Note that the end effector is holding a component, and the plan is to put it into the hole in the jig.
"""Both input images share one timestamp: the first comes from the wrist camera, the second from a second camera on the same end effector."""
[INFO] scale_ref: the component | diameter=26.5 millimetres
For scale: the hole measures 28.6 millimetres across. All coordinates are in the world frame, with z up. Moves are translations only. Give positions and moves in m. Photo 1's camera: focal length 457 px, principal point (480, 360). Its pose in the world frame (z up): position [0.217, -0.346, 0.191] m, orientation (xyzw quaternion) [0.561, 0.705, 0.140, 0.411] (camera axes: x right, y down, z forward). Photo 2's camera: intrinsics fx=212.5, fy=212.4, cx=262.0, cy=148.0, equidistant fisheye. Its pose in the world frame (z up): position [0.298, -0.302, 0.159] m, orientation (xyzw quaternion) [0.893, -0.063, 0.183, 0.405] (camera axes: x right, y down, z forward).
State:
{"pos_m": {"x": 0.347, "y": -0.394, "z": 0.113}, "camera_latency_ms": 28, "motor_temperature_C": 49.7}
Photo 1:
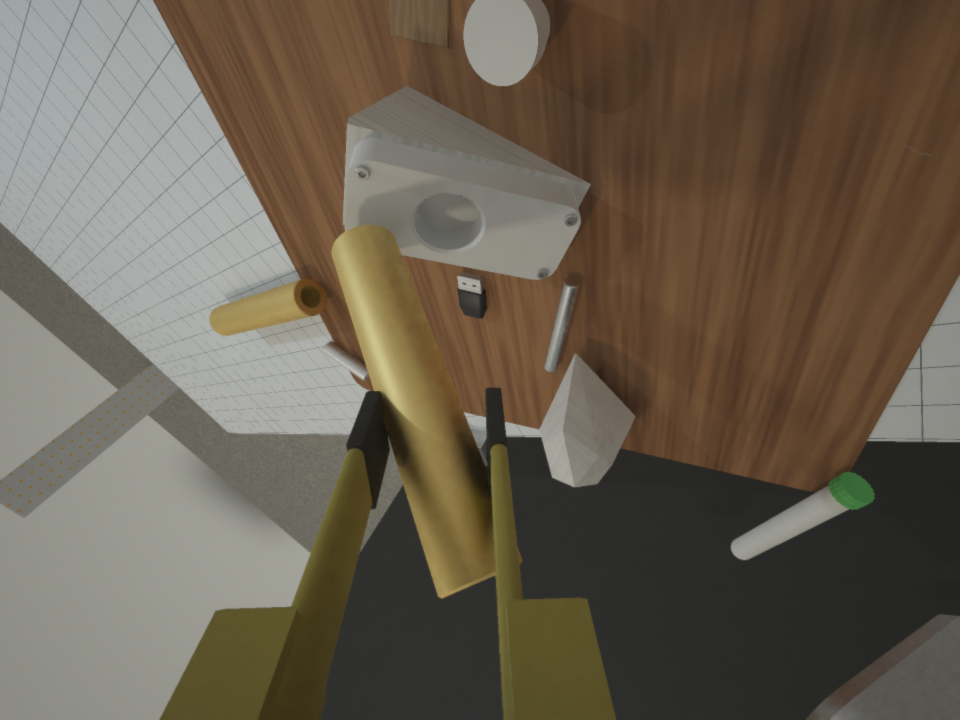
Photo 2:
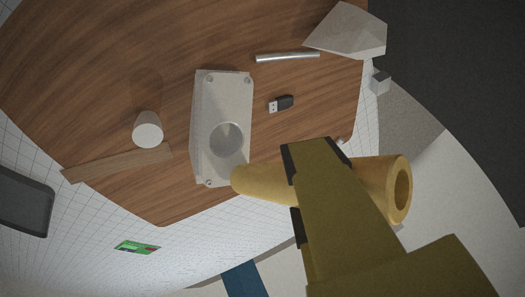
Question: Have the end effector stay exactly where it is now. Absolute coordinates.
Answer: {"x": 0.347, "y": -0.394, "z": 0.113}

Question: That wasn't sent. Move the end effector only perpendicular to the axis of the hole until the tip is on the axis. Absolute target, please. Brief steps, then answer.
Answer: Now at {"x": 0.347, "y": -0.394, "z": 0.113}
Move by {"x": -0.005, "y": 0.031, "z": -0.015}
x: 0.347 - 0.005 = 0.342
y: -0.394 + 0.031 = -0.363
z: 0.113 - 0.015 = 0.098
Final answer: {"x": 0.342, "y": -0.363, "z": 0.098}
